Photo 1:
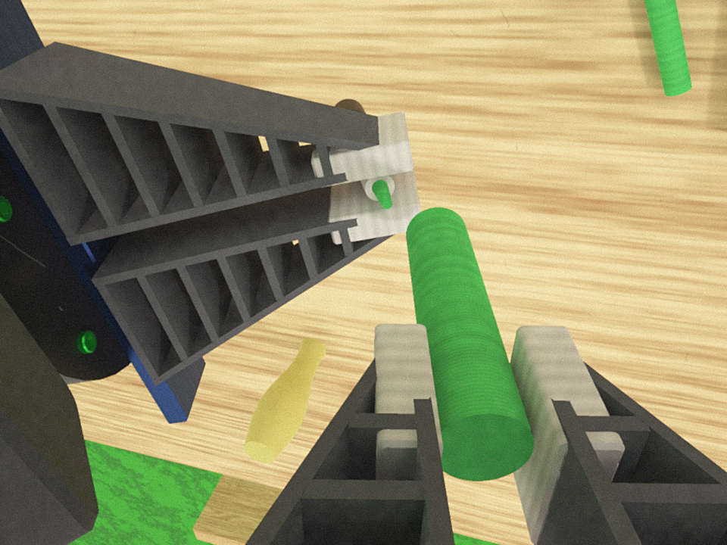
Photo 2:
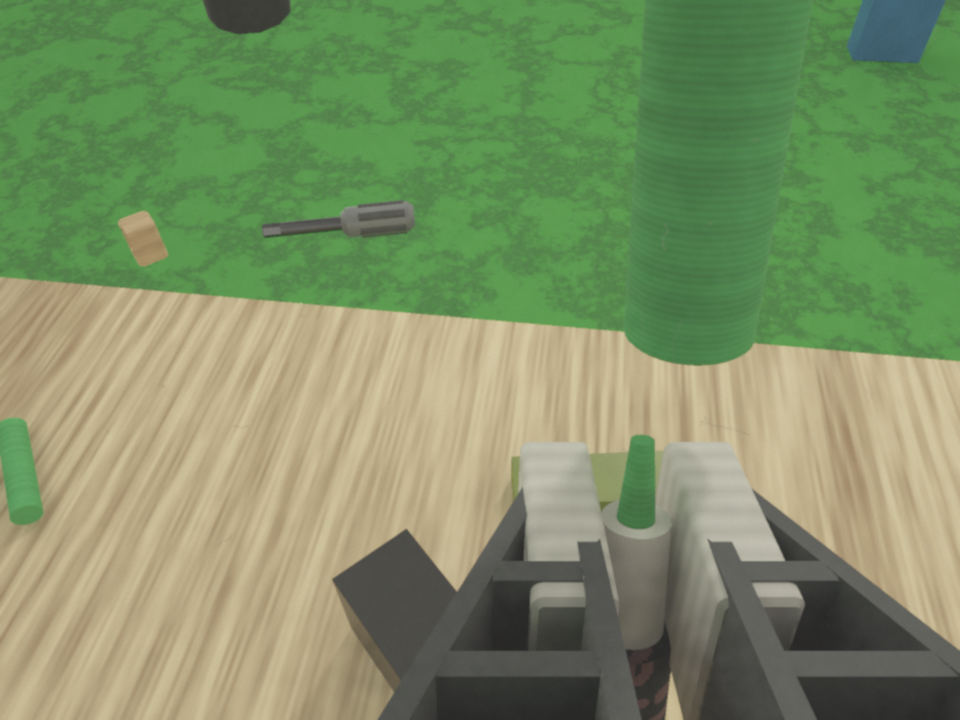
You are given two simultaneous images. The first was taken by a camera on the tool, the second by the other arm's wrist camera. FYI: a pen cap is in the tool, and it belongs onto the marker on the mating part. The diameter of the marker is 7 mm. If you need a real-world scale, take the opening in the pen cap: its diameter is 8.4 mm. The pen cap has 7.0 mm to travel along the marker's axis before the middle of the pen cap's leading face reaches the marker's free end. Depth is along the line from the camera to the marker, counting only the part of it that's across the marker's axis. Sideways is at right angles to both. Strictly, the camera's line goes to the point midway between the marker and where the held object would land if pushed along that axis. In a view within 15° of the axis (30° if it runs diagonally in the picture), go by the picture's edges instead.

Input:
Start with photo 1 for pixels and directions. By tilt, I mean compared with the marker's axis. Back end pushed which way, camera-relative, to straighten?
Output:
Away from the camera.

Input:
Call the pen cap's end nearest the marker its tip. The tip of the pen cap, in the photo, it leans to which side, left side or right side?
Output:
right

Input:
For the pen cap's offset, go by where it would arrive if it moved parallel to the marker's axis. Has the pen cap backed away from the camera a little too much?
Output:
Yes

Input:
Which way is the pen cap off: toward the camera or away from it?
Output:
Away from the camera, 6.8 mm.
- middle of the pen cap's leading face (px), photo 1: (435, 233)
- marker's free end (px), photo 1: (387, 204)
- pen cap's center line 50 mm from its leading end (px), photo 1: (480, 439)
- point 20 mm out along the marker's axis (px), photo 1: (410, 256)
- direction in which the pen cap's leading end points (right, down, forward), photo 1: [0.00, -0.54, 0.84]
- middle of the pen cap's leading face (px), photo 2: (687, 334)
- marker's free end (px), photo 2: (642, 439)
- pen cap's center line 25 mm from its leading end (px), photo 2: (721, 42)
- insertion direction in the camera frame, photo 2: [0.01, 0.93, 0.38]
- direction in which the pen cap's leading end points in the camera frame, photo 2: [0.04, 0.85, 0.52]
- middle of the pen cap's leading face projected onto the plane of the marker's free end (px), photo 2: (680, 403)
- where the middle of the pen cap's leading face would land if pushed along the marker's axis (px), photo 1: (426, 217)
